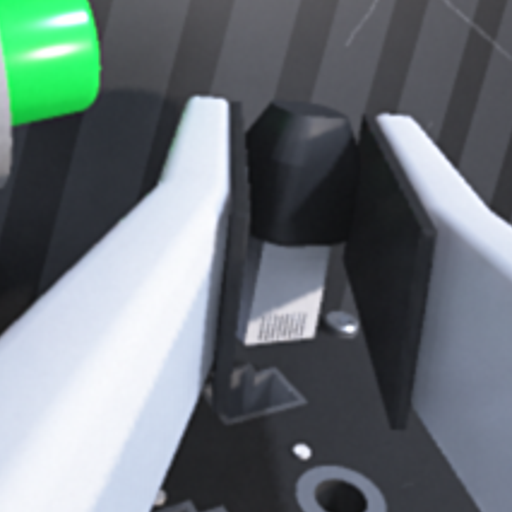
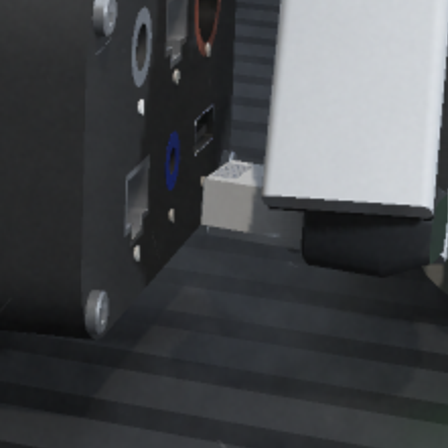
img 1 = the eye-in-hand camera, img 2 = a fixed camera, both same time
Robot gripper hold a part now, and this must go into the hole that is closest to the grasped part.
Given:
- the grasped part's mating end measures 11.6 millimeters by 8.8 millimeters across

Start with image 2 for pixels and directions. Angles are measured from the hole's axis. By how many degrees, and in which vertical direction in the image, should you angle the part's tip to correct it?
4° down
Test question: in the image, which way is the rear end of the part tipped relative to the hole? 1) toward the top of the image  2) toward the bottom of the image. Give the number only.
2
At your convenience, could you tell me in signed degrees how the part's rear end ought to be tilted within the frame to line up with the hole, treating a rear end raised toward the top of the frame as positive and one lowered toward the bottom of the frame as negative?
+4°
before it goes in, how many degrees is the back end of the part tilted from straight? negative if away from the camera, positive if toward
+5°
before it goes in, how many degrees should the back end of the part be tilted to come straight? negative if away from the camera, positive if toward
-5°
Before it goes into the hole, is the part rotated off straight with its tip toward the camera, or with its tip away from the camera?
It's rotated with its tip away from the camera.
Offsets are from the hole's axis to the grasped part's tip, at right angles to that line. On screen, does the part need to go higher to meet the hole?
No
